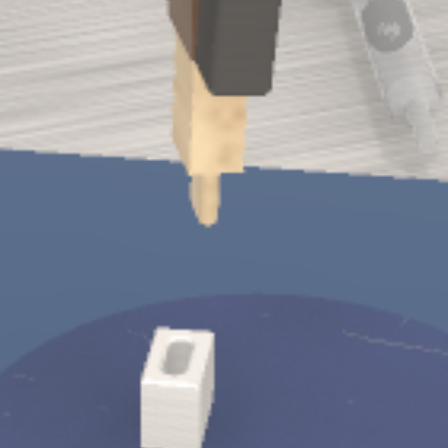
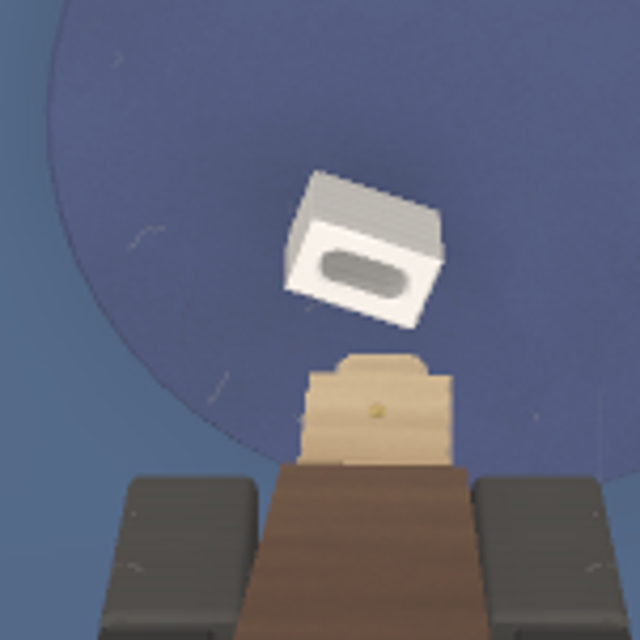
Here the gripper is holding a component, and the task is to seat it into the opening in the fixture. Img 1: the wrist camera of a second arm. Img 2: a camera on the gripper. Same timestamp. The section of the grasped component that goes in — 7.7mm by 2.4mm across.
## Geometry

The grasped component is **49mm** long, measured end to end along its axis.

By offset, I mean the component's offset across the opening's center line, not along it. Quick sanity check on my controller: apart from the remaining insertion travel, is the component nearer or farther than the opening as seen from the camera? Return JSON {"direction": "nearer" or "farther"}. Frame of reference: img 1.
{"direction": "nearer"}
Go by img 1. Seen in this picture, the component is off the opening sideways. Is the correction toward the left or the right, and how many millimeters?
Toward the left, 3.5 mm
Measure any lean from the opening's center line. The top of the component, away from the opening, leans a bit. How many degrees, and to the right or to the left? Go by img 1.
2.5° to the right
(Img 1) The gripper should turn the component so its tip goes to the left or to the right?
So the tip goes to the right.
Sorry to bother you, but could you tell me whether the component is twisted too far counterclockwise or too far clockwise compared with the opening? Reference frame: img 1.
Counterclockwise
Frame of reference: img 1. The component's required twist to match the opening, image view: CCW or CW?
CW
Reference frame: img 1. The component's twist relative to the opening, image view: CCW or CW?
CCW
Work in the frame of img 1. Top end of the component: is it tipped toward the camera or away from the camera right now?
away
